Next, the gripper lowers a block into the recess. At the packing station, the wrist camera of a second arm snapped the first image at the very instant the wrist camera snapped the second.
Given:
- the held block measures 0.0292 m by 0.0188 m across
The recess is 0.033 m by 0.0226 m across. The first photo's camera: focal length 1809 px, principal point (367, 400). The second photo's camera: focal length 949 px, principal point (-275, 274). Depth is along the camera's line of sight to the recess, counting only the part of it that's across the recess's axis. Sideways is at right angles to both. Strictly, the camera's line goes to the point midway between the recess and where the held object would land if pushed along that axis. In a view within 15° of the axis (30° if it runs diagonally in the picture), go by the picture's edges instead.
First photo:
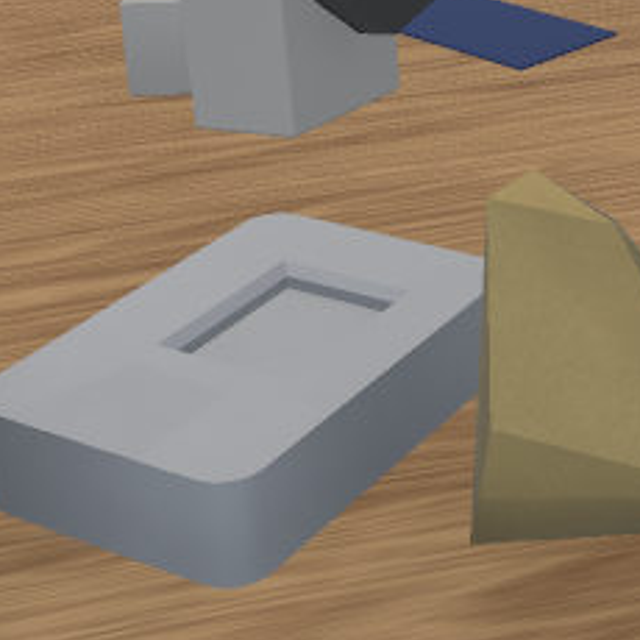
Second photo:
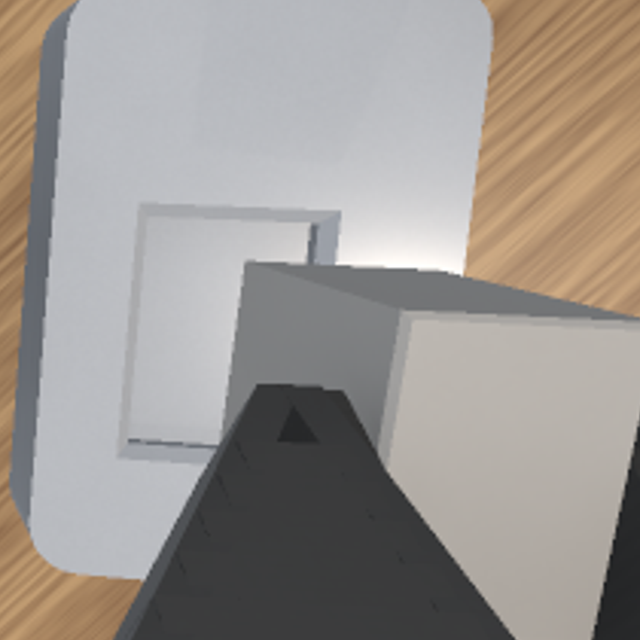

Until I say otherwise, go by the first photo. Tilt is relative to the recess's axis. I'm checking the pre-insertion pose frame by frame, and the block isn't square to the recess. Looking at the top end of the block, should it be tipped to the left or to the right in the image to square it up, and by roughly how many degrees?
To the right, about 2°
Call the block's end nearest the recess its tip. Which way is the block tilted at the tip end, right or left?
Right
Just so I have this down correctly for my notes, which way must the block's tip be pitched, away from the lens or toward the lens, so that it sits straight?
Away
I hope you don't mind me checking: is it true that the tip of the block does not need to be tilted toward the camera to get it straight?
Yes
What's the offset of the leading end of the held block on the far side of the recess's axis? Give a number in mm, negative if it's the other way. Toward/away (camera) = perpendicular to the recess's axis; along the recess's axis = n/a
-2.2
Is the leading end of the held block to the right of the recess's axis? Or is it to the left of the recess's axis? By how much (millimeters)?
Right, 4.3 mm
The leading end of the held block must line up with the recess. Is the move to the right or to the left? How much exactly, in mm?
Left, 4.3 mm
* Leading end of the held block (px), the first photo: (300, 109)
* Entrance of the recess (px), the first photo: (286, 317)
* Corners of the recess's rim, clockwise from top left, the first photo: (172, 342), (286, 266), (395, 293), (285, 374)
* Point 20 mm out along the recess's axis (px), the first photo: (279, 207)
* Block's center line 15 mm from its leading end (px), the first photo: (290, 14)
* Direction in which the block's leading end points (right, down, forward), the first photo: [0.08, 0.91, 0.40]
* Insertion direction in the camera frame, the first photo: [0.03, 0.87, 0.49]
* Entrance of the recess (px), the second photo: (225, 338)
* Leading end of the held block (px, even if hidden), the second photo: (316, 405)
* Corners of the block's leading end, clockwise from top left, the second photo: (247, 265), (427, 274), (382, 538), (210, 529)
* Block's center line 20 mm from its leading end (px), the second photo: (456, 480)
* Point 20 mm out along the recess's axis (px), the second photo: (290, 367)
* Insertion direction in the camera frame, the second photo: [0.14, -0.11, 0.99]
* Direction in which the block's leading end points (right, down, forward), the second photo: [0.04, -0.17, 0.98]
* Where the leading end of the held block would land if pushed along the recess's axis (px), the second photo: (189, 340)
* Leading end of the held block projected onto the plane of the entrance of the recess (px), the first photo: (312, 321)
